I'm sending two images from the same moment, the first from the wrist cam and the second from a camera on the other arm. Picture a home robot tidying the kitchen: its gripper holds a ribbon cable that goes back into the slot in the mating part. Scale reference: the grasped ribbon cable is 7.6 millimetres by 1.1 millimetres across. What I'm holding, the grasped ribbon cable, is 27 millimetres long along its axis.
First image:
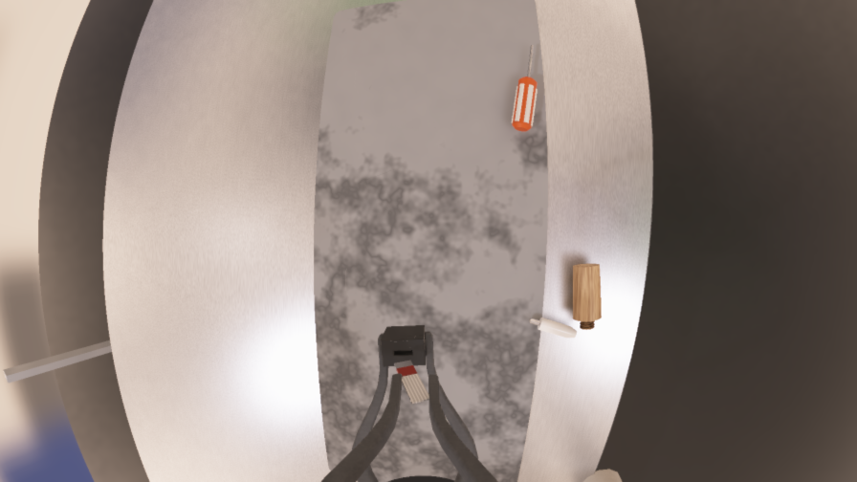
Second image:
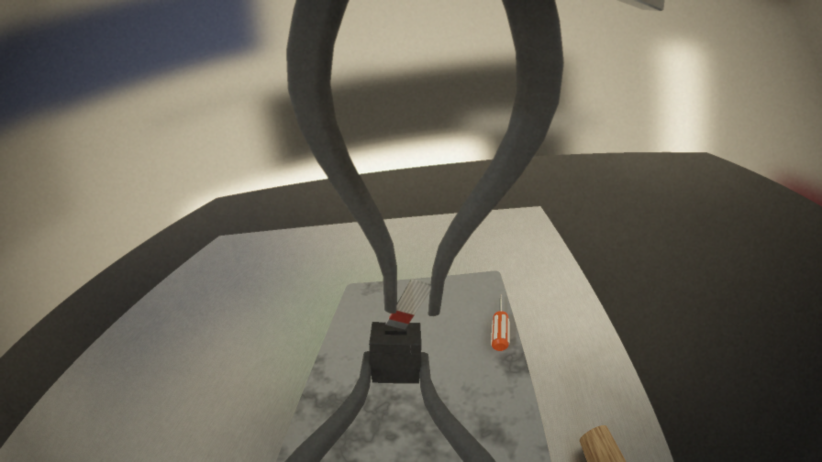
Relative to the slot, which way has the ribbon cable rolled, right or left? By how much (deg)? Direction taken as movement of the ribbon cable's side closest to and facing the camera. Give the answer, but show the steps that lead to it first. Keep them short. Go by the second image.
Across its tip, its midline runs from (385, 323) to (405, 328)
Matched to the slot, that would run from (385, 323) to (405, 328)
So it's rolled about 0°
Final answer: 0°
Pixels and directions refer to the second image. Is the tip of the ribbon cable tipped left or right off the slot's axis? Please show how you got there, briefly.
Tip at (395, 326)
20 mm back along its center line: (414, 294)
If it were straight, that would be at (395, 281)
The difference has a component of 19.0 px right
At about 2.97 px/mm, that's 19.0 / 2.97 = 6.4 mm
Its rear end leans asin(6.4 / 20) = 19° that way, so its tip points left
Final answer: left
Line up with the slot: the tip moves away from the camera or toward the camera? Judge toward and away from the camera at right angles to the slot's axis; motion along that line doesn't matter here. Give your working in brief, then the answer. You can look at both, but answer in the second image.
The second image: tip at (395, 326), slot at (395, 332)
The first image: tip at (402, 362), slot at (402, 353)
Let g be the gap along the axis, d the offset away from the second image's camera, and s the offset to the right in the second image
s ≈ -0.1 mm
In the second image it looks 2.5 mm out along the axis: 0.75 g + 0.66 d = 2.5
In the first image it looks 4.3 mm out along the axis: 0.35 g - 0.89 d - 0.29 s = 4.3
Solving: g = 5.6 mm, d = -2.6 mm
Final answer: away
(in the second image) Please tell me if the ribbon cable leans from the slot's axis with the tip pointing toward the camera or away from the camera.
away
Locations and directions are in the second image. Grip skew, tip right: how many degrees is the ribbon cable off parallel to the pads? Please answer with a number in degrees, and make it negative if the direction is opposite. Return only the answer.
-19
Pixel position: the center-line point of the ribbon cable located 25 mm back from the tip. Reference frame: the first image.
(420, 398)
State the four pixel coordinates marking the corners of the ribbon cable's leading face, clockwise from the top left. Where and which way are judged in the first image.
(394, 363), (410, 360), (410, 362), (394, 365)
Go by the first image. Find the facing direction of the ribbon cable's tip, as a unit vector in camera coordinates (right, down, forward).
[-0.34, -0.26, 0.90]
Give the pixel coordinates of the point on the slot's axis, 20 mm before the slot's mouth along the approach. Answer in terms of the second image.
(395, 290)
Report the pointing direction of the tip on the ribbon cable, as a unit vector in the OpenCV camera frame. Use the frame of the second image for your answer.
[-0.35, 0.72, 0.59]
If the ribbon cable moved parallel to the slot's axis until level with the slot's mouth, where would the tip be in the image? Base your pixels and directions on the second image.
(395, 336)
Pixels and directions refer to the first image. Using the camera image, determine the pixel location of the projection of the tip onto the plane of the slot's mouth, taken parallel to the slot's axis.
(403, 358)
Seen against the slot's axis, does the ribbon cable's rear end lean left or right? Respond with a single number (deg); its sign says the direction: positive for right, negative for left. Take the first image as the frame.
+23
